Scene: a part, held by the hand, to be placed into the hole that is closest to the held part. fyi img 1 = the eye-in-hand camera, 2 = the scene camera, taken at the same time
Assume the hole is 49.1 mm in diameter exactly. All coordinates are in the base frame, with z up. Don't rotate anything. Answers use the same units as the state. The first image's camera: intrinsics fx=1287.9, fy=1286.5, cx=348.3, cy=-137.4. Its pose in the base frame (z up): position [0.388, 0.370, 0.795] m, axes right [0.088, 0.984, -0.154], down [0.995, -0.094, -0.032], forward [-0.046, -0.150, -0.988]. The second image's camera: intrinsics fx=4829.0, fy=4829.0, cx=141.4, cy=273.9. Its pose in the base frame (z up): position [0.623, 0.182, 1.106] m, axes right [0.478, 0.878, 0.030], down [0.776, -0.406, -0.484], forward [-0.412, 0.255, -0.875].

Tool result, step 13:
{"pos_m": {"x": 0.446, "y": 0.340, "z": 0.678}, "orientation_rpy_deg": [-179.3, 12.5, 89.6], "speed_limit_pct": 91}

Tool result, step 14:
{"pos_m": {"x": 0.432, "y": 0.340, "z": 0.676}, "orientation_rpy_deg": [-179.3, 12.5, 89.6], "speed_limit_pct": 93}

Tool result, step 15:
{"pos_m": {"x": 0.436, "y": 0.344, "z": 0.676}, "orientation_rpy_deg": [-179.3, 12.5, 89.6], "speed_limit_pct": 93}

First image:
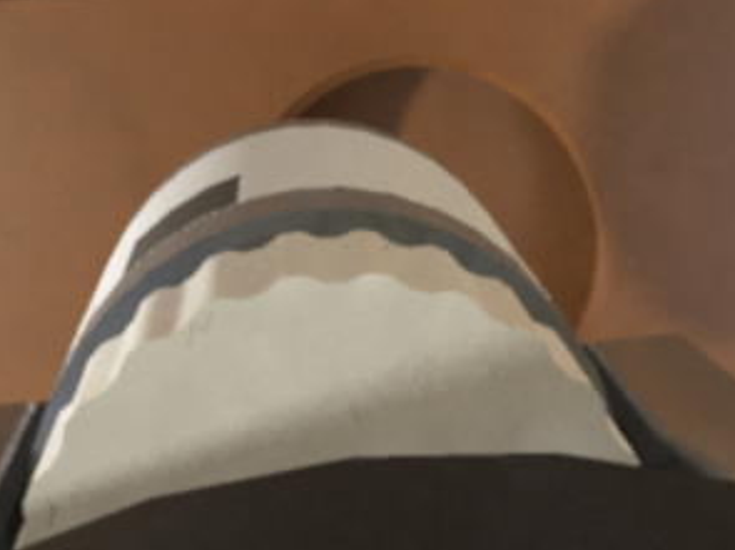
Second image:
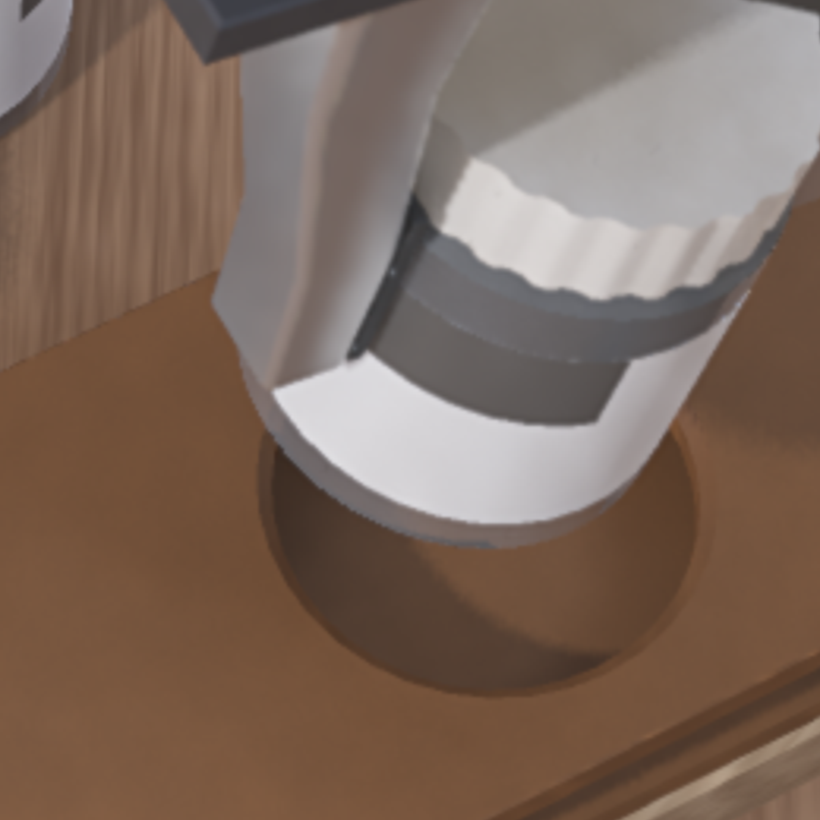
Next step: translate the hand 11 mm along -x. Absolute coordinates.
{"x": 0.425, "y": 0.344, "z": 0.676}
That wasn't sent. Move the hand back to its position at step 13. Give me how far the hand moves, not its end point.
{"x": 0.010, "y": -0.004, "z": 0.002}
